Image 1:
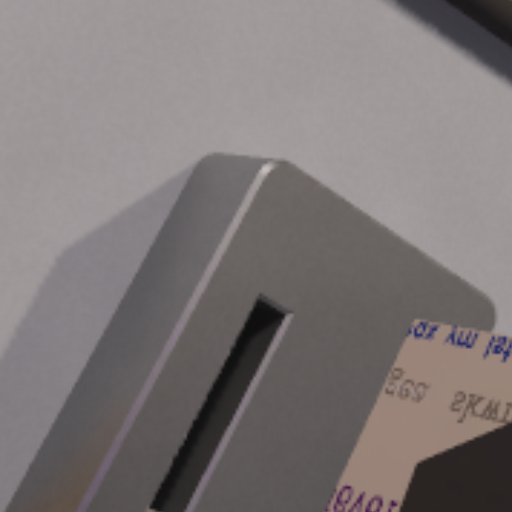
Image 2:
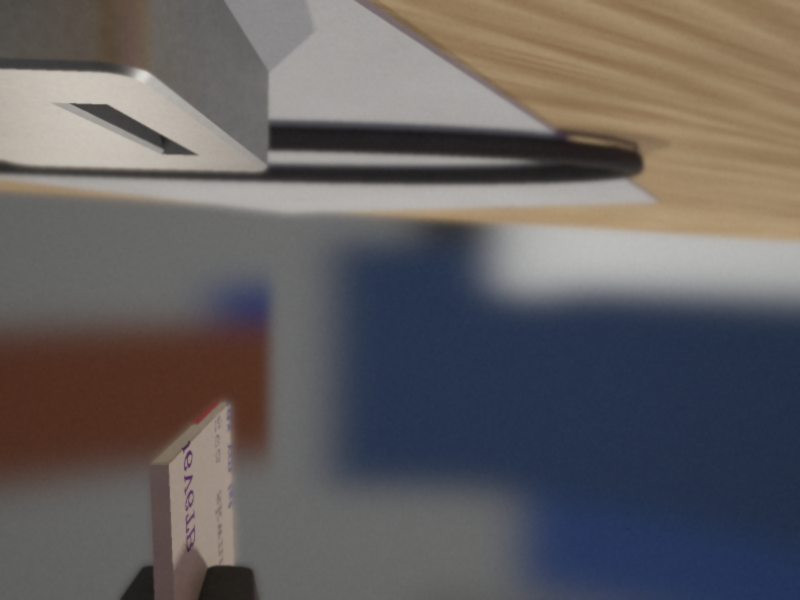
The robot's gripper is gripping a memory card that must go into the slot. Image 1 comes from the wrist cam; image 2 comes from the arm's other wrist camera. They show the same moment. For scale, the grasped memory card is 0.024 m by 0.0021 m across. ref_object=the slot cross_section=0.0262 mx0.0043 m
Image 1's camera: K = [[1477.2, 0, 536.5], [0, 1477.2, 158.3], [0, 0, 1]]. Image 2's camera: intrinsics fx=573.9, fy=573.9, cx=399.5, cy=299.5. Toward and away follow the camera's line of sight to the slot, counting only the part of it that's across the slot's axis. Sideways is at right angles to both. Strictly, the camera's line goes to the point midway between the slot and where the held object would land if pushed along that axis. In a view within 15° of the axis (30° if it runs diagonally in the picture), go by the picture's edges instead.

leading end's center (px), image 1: (367, 438)
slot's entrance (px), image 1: (222, 409)
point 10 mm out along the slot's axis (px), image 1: (266, 426)
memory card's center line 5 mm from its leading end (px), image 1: (398, 447)
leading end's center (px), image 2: (196, 426)
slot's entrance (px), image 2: (139, 134)
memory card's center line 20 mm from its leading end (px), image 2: (201, 576)
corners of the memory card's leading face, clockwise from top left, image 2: (148, 463), (215, 401), (230, 400), (168, 462)
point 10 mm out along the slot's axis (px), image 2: (140, 218)
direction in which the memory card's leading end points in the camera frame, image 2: [0.00, -1.00, -0.10]
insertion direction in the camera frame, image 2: [0.02, -1.00, -0.07]
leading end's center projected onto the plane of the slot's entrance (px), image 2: (196, 138)
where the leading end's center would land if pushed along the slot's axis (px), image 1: (187, 374)
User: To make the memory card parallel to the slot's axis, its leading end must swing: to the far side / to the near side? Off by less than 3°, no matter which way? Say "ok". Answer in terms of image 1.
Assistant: ok
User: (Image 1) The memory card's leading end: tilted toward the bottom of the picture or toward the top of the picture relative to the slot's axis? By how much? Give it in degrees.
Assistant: down, 2°
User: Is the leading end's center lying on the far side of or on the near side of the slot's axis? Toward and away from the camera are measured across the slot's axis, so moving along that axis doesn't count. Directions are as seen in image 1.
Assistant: near side
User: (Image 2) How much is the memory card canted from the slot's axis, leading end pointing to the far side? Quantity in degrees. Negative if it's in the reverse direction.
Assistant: -1
